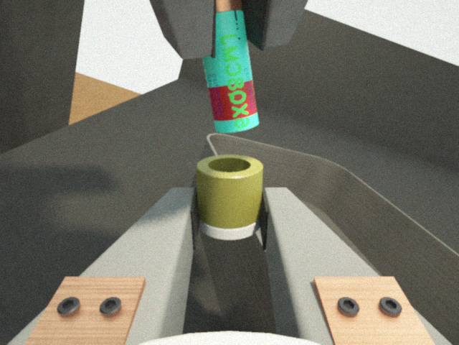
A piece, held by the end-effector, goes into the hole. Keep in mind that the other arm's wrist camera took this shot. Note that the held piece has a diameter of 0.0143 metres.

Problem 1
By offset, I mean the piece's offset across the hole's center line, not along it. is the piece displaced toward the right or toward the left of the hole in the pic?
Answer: toward the right

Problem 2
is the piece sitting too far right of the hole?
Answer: yes

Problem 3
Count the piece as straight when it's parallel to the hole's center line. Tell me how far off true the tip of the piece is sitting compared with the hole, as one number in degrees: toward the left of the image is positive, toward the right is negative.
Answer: -9.8°

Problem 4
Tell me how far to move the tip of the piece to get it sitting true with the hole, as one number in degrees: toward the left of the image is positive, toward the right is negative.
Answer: 9.8°

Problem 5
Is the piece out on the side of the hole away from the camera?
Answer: No

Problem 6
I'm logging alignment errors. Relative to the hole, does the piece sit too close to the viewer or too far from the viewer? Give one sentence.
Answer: It sits too close to the viewer.

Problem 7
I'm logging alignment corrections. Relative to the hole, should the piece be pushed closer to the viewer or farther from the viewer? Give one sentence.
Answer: It should be pushed farther from the viewer.
